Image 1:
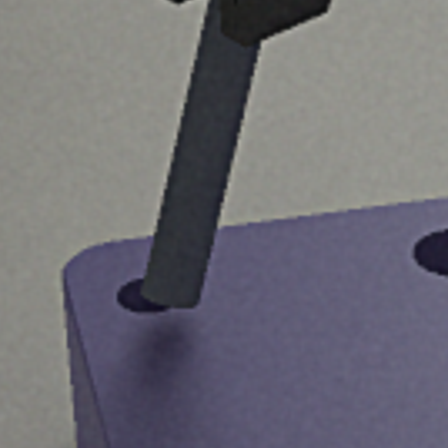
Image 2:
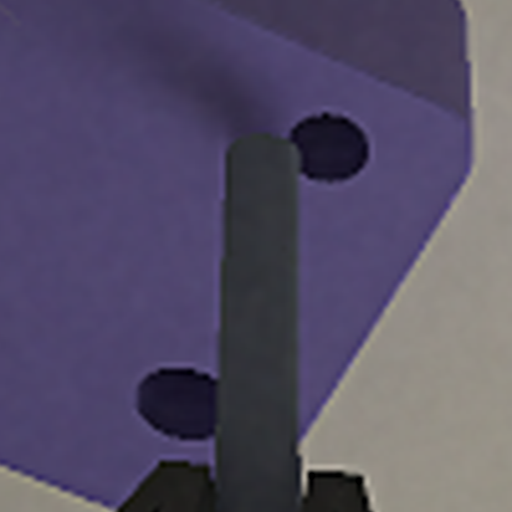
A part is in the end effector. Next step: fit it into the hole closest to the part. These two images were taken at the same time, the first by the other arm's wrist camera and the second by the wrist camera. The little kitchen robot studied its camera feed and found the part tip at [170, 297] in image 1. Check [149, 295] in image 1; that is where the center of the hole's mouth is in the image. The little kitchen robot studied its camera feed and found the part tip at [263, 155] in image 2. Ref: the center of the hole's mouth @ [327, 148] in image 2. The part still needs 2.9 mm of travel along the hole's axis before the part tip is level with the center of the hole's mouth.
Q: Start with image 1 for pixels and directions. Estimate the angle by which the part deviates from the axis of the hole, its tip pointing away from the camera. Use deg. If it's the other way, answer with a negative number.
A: -14
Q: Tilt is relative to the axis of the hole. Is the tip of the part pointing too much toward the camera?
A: Yes
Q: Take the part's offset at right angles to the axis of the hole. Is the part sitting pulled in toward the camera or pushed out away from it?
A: Pulled in toward the camera, 5.1 mm.
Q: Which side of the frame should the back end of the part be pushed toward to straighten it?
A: Left
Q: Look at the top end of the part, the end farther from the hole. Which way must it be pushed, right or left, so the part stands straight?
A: Left
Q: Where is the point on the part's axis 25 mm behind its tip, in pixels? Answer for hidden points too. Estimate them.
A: [221, 80]
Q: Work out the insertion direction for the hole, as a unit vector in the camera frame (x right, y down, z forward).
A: [-0.01, 0.83, 0.55]
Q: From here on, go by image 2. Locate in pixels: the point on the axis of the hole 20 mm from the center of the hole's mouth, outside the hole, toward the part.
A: [313, 288]
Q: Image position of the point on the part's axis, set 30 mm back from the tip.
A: [258, 472]
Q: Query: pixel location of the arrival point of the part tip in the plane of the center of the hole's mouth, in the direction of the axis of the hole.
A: [266, 137]
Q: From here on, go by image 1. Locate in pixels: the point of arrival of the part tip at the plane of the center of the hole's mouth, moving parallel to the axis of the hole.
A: [171, 319]
